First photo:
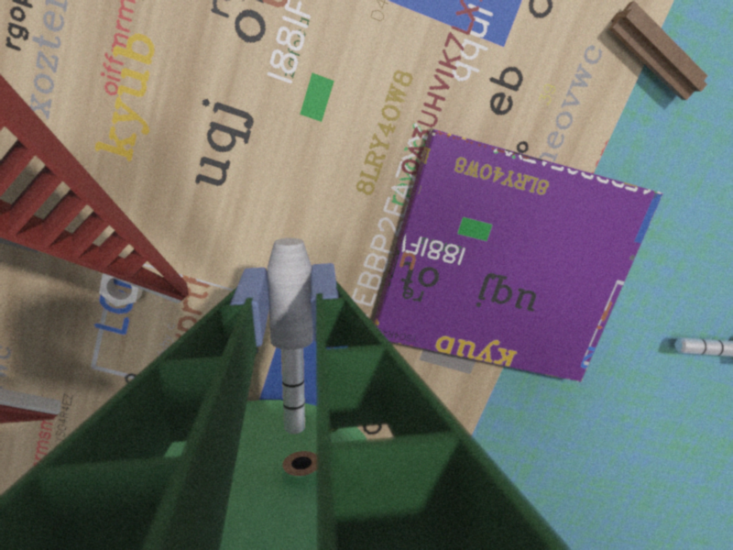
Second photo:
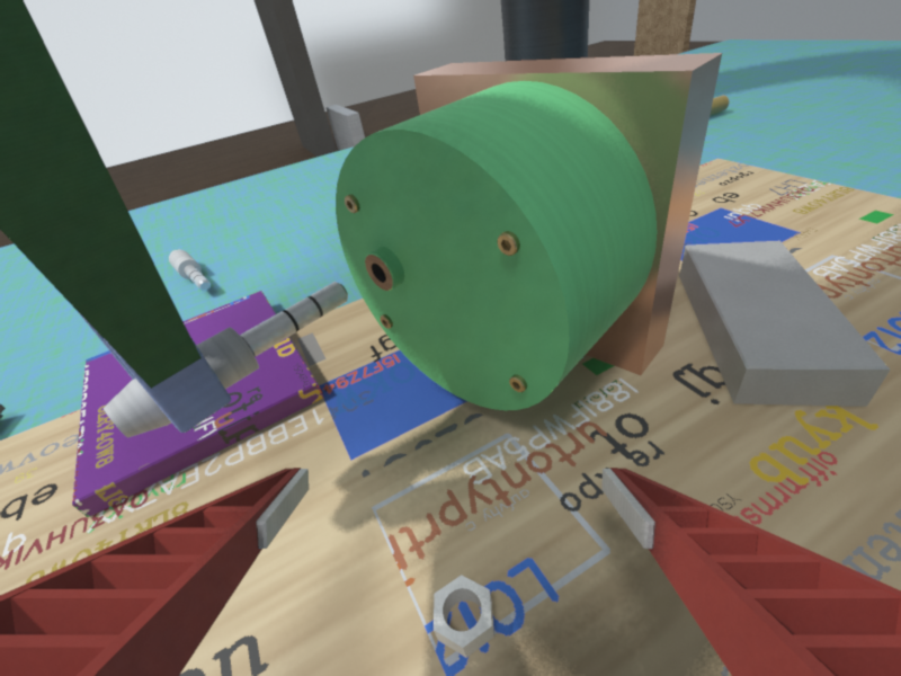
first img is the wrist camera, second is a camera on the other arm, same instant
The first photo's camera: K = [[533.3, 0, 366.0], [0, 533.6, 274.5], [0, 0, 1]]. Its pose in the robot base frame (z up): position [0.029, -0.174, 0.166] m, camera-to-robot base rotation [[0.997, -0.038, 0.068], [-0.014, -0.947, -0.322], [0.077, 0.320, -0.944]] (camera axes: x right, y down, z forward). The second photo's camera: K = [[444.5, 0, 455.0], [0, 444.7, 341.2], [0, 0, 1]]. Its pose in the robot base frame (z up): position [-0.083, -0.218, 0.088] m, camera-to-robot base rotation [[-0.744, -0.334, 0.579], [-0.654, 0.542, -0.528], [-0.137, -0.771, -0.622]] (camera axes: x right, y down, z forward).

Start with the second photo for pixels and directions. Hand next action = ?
Move the held plug 1.1 mm toward the bottom of the picture and 2.2 mm further from the camera. Then slide it straight in.
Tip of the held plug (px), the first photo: x=294, y=429
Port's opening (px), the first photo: x=301, y=463
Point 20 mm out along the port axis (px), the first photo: x=298, y=408
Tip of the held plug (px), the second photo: x=342, y=290
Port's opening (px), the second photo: x=378, y=272
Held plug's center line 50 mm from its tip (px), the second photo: x=160, y=396
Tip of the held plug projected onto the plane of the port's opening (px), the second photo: x=379, y=267
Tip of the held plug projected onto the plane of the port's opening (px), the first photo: x=297, y=467
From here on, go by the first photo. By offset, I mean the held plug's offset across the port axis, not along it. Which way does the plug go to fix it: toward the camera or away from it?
Away from the camera, 1.9 mm.
